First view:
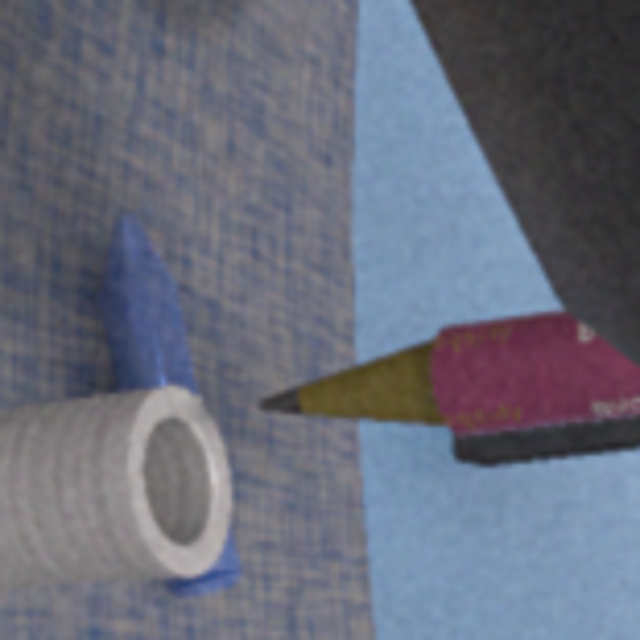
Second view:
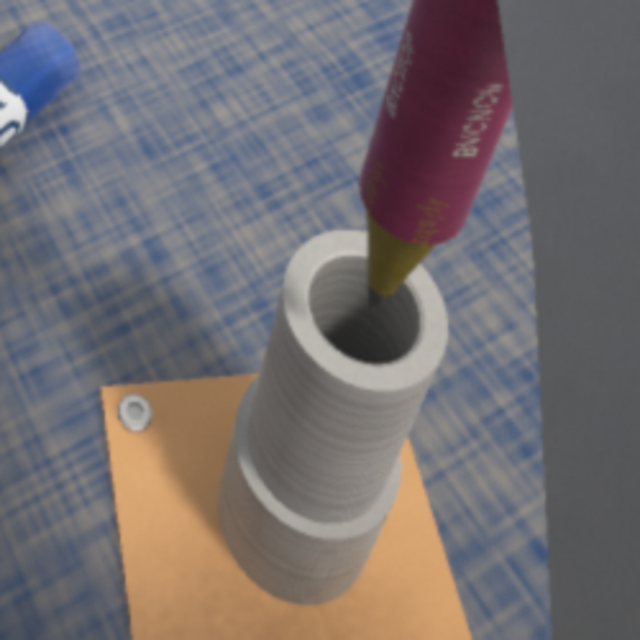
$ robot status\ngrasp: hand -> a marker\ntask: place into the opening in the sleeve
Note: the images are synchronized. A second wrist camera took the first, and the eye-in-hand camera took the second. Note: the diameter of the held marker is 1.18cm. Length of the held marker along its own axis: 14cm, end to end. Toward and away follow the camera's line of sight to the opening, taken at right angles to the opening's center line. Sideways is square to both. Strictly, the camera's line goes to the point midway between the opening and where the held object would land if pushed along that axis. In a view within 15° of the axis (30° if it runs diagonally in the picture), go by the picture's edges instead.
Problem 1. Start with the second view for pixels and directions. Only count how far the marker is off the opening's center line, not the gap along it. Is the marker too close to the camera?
Yes.
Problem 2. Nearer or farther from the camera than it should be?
nearer
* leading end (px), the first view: (260,405)
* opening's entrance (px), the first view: (181,481)
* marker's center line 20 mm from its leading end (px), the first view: (415,385)
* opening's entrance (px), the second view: (364,305)
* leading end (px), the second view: (373,306)
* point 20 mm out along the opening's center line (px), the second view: (391,226)
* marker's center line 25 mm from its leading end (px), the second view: (413,193)
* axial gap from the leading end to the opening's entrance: 1.5 cm
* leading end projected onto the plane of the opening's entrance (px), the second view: (352,365)
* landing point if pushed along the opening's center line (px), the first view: (153,419)
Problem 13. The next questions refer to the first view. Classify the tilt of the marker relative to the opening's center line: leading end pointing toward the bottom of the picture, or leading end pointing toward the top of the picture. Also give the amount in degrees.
0.0°
